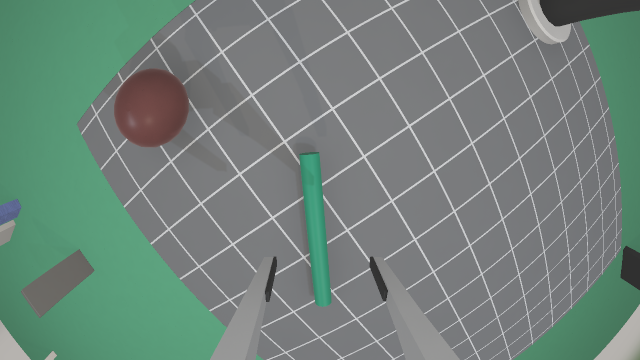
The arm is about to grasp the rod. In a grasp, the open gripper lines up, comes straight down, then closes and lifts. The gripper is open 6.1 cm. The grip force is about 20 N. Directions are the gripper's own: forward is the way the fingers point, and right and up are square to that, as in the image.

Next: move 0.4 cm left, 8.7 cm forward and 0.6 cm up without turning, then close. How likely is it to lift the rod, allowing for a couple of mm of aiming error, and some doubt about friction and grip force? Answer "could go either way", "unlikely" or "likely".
could go either way

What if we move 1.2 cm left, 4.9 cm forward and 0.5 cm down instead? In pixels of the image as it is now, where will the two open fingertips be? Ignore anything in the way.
[269, 236] and [343, 237]

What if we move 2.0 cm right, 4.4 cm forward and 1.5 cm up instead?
[308, 217] and [384, 217]

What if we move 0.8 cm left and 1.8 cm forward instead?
[268, 248] and [353, 249]

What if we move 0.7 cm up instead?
[276, 251] and [370, 251]

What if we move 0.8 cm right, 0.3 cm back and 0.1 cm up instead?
[289, 261] and [382, 260]

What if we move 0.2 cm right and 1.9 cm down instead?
[281, 285] and [370, 284]

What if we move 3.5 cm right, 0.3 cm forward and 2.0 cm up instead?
[331, 233] and [421, 231]
